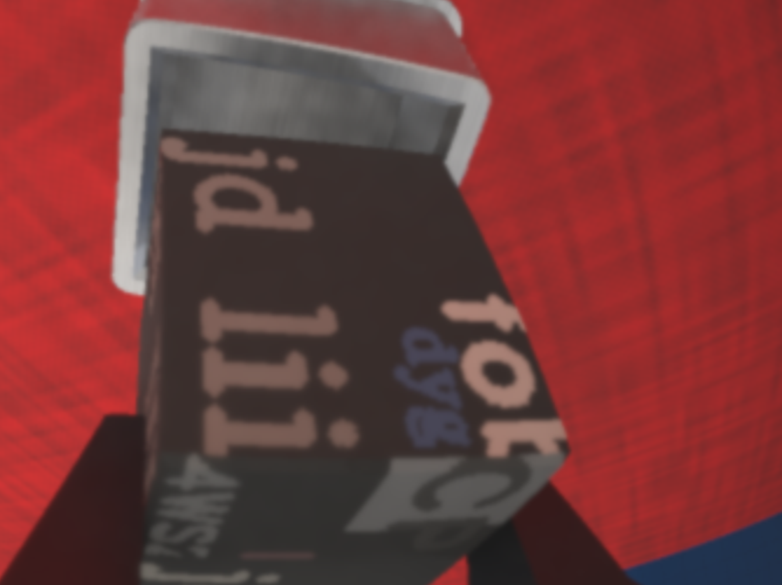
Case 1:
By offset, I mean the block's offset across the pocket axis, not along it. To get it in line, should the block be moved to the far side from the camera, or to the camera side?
To the camera side, 2.6 mm.

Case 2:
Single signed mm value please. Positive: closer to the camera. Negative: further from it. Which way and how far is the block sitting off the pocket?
-2.6

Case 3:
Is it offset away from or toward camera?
Away

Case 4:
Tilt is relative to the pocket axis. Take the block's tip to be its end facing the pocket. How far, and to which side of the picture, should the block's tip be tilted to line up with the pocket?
9° to the right

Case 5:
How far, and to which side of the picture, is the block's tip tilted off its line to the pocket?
9° to the left
